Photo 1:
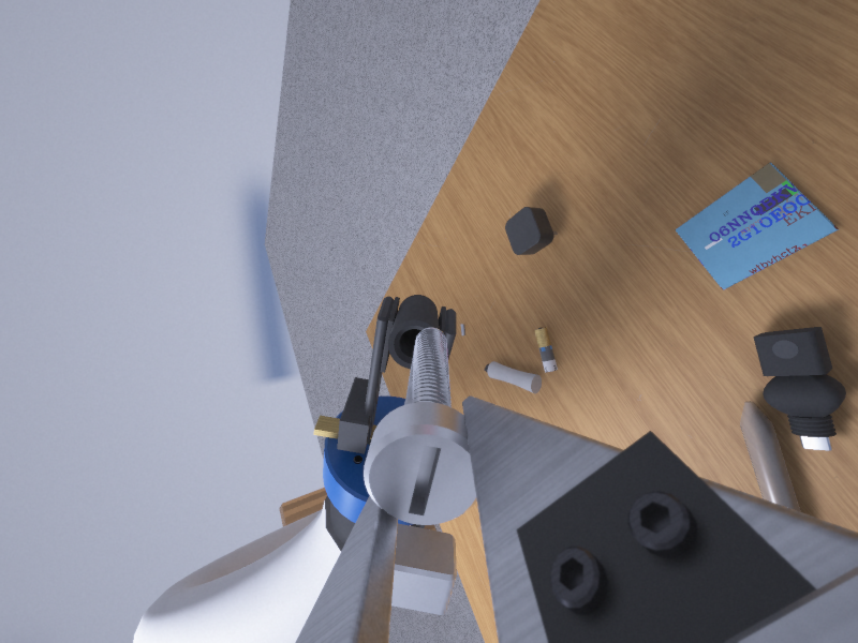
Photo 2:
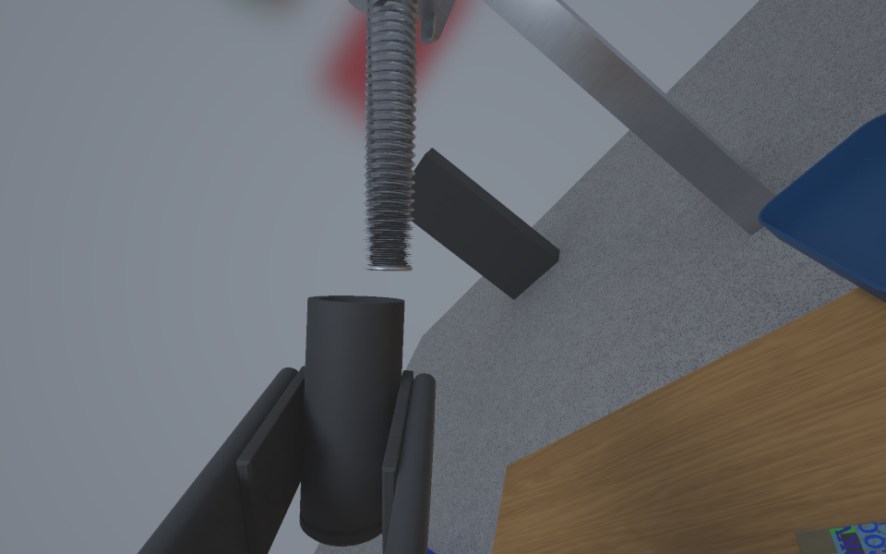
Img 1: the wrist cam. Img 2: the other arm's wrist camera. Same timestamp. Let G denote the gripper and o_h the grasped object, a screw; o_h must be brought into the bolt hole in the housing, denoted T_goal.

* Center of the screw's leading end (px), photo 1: [431, 341]
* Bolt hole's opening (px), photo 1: [414, 345]
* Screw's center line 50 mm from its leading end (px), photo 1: [427, 414]
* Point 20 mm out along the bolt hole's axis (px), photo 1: [411, 365]
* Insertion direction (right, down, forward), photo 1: [0.00, -0.28, 0.96]
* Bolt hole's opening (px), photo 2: [357, 299]
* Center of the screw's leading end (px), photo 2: [388, 270]
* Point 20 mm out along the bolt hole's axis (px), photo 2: [360, 208]
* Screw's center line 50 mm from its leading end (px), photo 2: [391, 52]
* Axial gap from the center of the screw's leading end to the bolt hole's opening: 7 mm
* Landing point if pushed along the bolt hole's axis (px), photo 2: [386, 298]
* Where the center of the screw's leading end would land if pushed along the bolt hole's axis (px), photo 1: [431, 335]
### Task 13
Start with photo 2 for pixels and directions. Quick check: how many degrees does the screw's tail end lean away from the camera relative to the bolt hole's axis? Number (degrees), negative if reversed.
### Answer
-1
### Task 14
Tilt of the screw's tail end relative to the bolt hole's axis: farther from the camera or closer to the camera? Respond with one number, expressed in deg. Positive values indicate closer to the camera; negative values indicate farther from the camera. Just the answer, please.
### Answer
1
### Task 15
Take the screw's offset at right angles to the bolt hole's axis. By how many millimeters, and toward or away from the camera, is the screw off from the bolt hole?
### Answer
4 mm away from the camera.
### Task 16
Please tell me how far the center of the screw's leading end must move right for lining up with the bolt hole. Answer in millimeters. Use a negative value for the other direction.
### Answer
-7
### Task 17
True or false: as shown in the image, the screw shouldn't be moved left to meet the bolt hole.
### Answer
False
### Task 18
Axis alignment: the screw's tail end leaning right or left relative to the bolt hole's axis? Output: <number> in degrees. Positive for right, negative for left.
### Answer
-1
